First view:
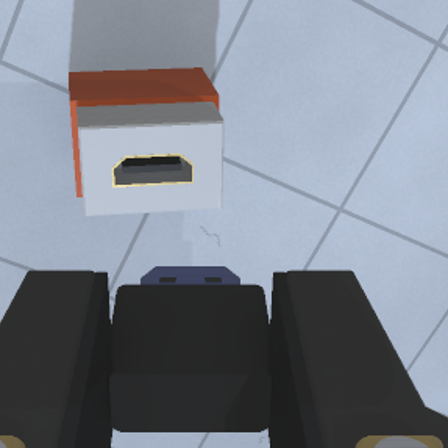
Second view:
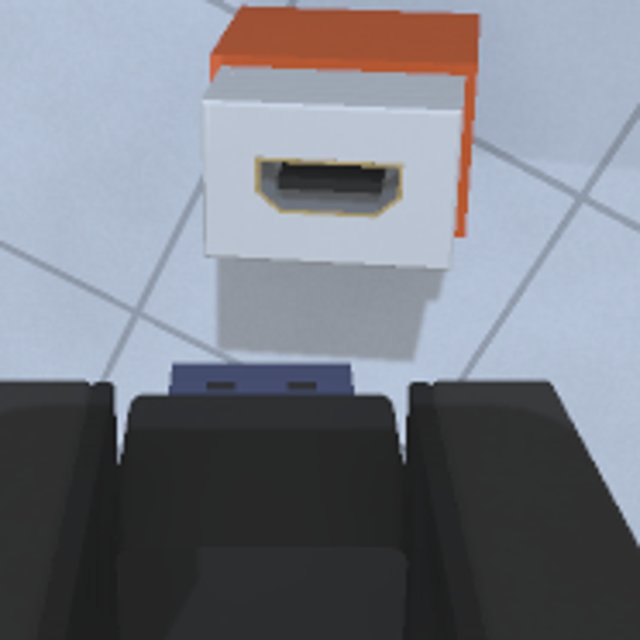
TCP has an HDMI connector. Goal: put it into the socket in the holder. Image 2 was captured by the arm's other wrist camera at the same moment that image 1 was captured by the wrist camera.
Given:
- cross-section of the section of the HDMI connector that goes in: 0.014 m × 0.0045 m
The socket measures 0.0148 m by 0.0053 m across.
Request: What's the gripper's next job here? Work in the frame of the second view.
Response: Tilt the HDMI connector's back end 8 degrees left and 2 degrees farther from the camera, pivoting on its leading end. Move the HDMI connector 0.7 mm right. Then guide it straight in.
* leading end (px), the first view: [190, 279]
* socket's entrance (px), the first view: [153, 170]
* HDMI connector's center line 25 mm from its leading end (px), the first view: [190, 382]
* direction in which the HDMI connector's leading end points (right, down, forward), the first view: [0.00, -0.49, 0.87]
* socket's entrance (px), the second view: [328, 188]
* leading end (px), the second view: [261, 386]
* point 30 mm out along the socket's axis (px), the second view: [294, 305]
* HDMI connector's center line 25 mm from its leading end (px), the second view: [261, 567]
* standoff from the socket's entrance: 45.0 mm
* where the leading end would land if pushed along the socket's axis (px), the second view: [320, 189]
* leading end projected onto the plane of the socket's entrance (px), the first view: [157, 168]
